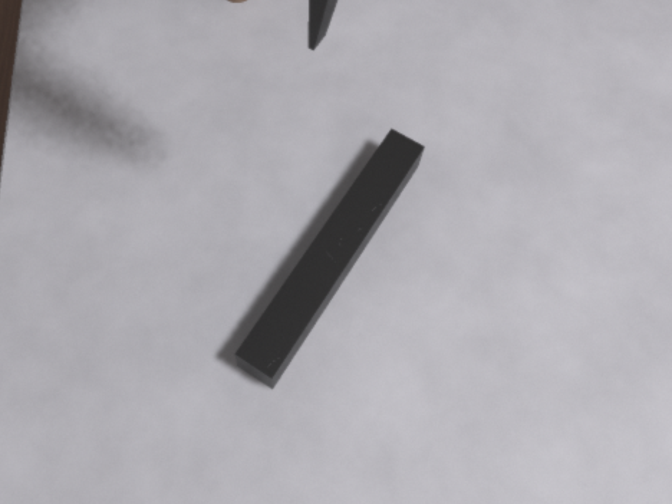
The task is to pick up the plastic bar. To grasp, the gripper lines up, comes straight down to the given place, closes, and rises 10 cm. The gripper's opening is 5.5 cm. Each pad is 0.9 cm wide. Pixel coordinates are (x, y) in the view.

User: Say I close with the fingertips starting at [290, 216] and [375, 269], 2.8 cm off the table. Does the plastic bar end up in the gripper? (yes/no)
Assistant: no
